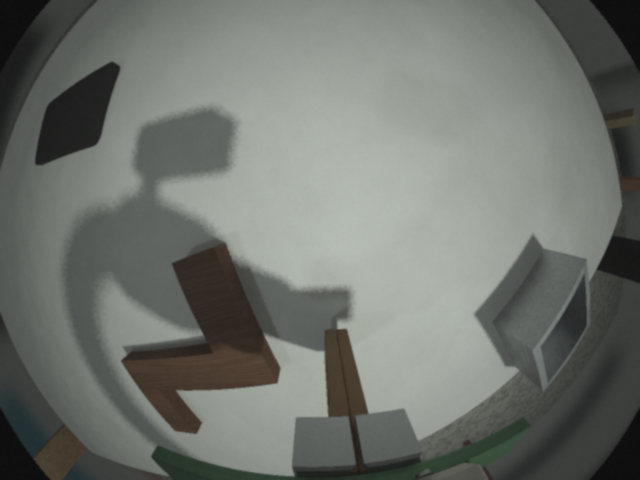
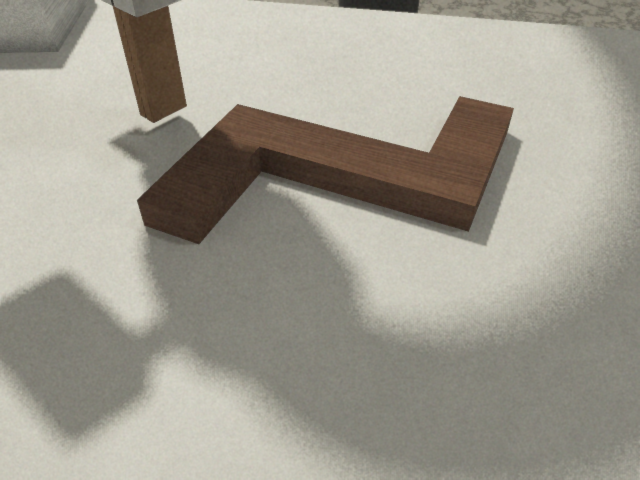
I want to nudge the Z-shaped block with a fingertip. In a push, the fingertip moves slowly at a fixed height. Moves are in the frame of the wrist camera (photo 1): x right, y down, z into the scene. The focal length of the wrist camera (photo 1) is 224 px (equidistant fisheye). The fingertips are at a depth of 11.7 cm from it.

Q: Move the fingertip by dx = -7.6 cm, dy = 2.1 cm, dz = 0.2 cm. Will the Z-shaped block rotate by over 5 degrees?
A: No.
